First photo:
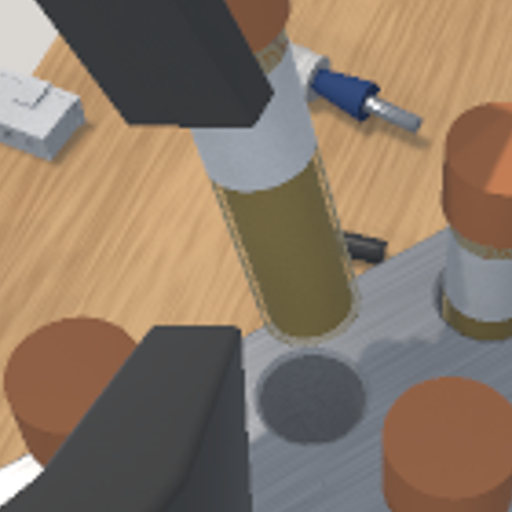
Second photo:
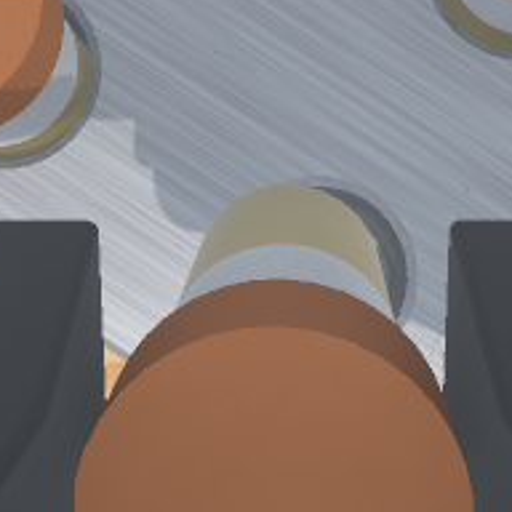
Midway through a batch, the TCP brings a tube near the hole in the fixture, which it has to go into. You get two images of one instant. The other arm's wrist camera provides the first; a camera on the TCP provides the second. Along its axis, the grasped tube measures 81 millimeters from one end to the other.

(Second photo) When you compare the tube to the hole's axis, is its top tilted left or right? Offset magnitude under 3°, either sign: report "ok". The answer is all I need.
ok
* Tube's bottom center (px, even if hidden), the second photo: [288, 275]
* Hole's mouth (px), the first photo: [312, 395]
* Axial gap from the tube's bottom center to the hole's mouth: 24 mm
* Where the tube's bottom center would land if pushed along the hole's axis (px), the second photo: [287, 281]
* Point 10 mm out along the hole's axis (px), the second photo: [318, 273]
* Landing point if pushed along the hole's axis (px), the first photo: [316, 381]
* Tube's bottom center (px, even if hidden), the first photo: [312, 310]
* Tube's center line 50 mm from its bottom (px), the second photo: [280, 392]
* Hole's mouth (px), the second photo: [316, 276]
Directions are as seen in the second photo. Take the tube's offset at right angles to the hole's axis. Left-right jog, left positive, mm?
-3 mm
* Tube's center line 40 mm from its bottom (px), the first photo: [259, 149]
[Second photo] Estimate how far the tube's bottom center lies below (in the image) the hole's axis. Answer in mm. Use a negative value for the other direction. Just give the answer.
+1
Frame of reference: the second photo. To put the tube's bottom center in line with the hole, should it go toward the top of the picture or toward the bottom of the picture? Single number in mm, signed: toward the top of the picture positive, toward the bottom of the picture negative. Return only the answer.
+1
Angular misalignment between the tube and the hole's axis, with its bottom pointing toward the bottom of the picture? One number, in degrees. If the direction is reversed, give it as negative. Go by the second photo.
-11
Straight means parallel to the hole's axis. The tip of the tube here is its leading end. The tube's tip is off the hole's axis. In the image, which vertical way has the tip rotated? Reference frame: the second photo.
Up
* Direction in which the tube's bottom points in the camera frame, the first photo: [0.14, 0.58, 0.80]
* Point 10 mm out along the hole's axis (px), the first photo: [310, 367]
